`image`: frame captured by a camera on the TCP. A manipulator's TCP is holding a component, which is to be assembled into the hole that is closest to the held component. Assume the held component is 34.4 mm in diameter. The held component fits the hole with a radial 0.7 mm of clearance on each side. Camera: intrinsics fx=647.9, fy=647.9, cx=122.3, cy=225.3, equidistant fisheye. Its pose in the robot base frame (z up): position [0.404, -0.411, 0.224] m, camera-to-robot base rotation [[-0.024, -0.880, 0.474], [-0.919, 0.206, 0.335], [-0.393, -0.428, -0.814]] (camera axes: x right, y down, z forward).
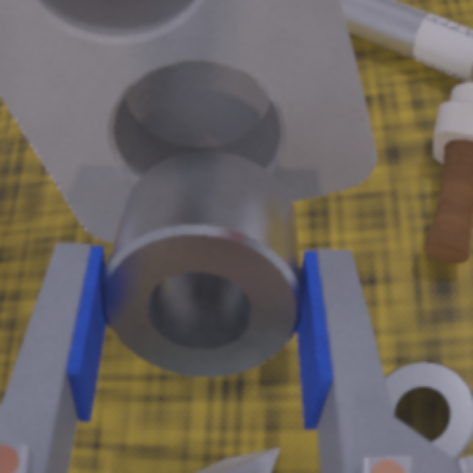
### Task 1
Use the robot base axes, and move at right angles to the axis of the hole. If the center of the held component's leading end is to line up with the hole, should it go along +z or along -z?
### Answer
+z
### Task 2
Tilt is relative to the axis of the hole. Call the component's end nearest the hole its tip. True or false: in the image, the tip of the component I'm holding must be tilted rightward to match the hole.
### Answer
False
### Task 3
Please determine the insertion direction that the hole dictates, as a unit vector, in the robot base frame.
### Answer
[0.94, 0.00, -0.33]
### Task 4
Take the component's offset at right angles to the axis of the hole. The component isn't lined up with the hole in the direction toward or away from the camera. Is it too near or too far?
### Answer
Too far
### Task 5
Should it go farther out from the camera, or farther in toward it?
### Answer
Farther in toward the camera, 7 mm.
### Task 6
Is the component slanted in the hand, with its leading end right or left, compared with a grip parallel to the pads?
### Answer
Right
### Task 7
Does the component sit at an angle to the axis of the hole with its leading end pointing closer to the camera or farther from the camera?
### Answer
Farther
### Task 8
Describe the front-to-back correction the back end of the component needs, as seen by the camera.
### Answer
Leaning away from the camera
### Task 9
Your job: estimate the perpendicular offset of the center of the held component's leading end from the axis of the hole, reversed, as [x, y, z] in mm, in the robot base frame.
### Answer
[2.5, 0.6, 7.2]
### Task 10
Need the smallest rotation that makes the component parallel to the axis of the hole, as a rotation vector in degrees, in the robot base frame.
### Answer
[0, -9, 1]
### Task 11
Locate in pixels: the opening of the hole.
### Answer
(196, 138)
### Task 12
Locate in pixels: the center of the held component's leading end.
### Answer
(209, 227)
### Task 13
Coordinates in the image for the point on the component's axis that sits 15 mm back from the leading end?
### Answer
(203, 276)
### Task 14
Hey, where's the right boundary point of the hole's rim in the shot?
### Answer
(280, 140)
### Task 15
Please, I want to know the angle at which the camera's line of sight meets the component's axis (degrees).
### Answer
35
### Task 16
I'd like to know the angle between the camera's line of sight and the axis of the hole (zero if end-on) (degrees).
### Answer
36
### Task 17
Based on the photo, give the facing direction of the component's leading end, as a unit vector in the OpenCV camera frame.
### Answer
[0.17, -0.57, 0.80]
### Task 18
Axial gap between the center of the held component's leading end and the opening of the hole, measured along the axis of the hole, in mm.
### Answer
20 mm
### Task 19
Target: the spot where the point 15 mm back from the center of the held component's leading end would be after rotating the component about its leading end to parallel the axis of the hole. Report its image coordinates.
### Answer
(208, 285)
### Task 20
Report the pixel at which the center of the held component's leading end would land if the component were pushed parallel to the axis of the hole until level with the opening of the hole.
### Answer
(210, 164)
